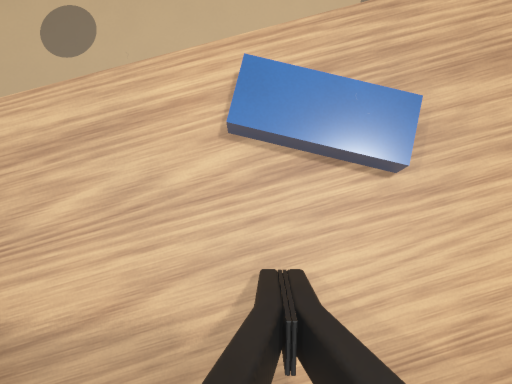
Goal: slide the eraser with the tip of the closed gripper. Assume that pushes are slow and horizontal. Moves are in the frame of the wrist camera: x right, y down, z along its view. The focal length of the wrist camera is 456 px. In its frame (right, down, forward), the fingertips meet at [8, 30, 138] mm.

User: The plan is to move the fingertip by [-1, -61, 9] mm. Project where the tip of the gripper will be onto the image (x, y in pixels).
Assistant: [278, 95]

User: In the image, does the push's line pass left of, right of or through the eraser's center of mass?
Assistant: Left of it

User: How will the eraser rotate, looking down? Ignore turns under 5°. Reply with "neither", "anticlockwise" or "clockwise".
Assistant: clockwise

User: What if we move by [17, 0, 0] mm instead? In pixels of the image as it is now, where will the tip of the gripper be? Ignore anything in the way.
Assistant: [336, 290]

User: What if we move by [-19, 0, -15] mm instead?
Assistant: [215, 302]
